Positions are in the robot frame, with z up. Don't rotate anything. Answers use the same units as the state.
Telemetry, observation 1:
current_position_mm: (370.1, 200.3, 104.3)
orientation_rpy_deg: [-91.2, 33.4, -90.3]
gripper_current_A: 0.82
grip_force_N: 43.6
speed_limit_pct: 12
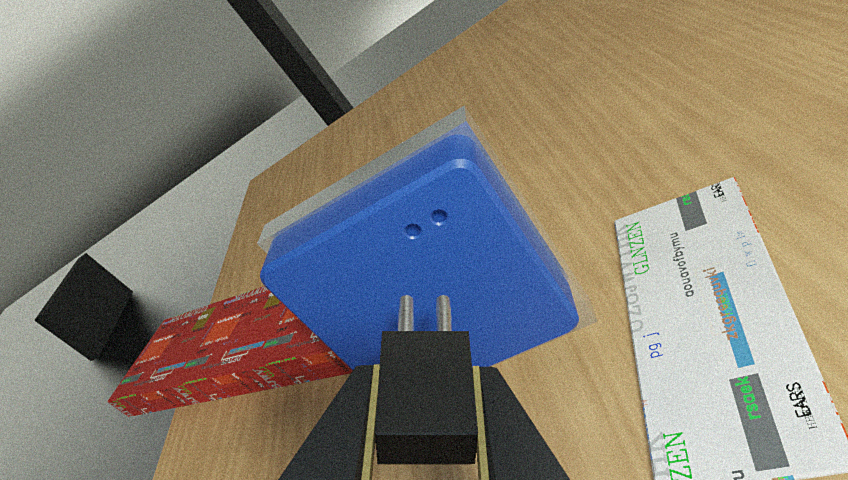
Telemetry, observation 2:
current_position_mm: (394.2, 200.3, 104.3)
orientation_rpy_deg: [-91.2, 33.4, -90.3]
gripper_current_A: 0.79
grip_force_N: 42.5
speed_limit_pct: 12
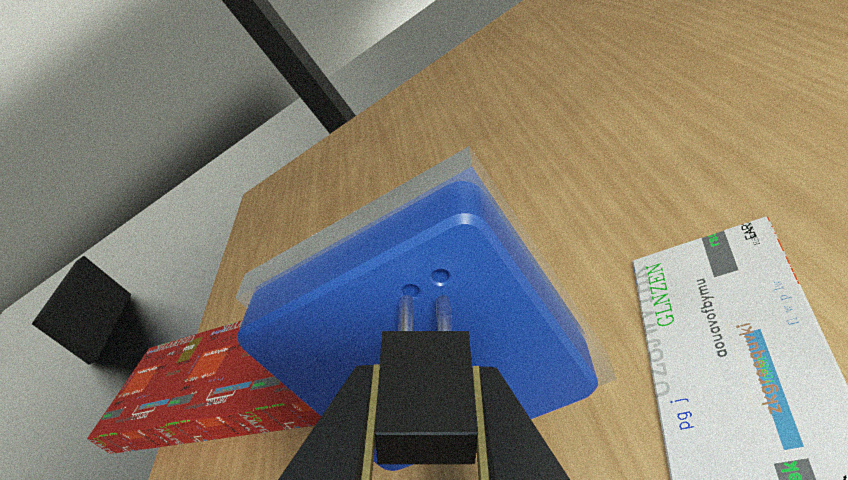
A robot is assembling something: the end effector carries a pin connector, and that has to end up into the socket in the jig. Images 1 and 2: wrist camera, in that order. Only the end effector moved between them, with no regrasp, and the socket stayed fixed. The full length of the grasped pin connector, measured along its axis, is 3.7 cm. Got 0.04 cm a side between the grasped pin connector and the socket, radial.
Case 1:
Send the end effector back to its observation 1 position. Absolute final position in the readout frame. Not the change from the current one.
(370.1, 200.3, 104.3)
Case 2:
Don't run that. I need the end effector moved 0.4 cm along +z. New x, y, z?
(394.2, 200.3, 108.3)
